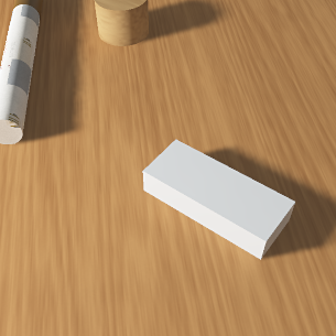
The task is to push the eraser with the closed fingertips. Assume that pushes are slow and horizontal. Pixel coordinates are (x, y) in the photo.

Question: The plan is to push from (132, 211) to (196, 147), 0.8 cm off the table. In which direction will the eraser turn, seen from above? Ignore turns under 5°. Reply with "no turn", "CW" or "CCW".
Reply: CW
